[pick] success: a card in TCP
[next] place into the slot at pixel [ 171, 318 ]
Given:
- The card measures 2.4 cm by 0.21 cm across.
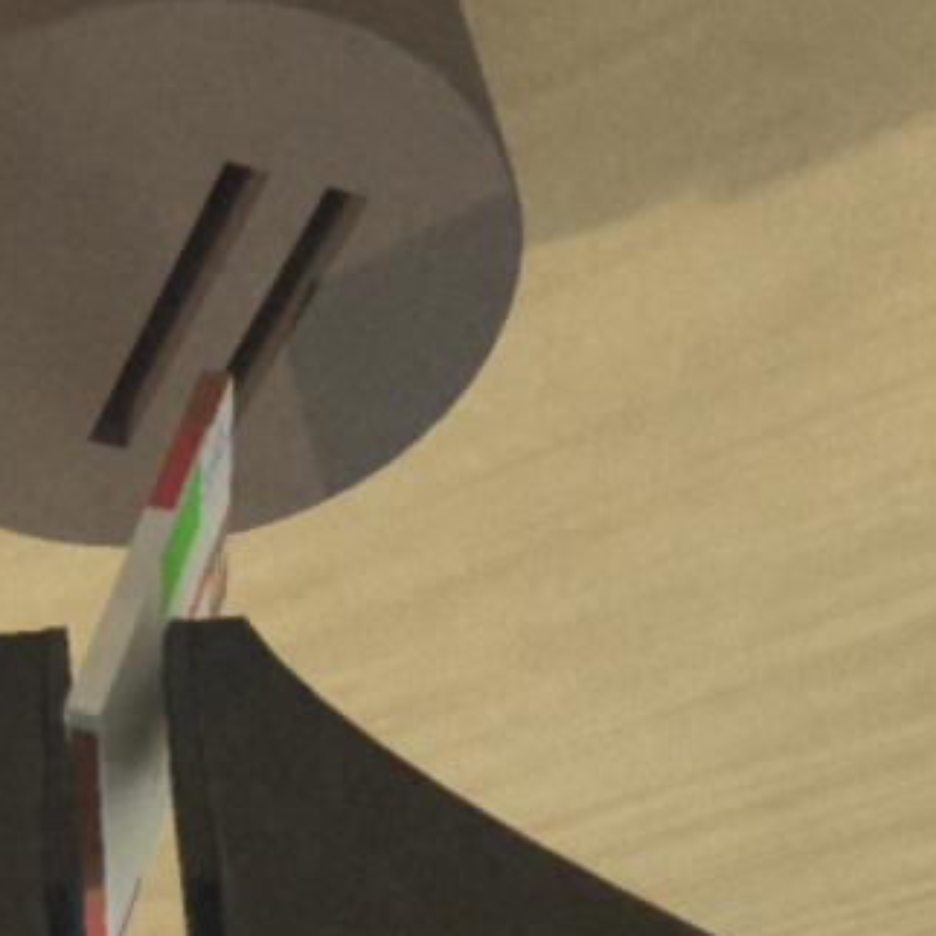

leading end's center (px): [215, 509]
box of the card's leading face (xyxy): [200, 367, 233, 632]
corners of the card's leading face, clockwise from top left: [202, 367], [233, 371], [226, 632], [200, 628]
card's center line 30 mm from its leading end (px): [99, 822]
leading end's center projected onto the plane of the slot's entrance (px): [206, 451]
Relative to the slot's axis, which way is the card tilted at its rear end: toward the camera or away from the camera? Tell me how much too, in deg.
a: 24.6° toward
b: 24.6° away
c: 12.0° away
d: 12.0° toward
d
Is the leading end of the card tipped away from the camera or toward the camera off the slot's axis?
away
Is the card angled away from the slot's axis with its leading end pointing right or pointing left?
right
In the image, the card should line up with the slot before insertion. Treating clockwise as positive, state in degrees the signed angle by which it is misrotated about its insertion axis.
-23.2°
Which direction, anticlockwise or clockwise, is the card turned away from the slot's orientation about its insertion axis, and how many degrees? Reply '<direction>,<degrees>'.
anticlockwise,23.2
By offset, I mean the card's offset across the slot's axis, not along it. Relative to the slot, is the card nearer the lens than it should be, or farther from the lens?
Farther
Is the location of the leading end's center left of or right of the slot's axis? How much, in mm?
right, 0.9 mm
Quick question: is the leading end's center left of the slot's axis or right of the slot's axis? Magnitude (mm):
right, 0.9 mm
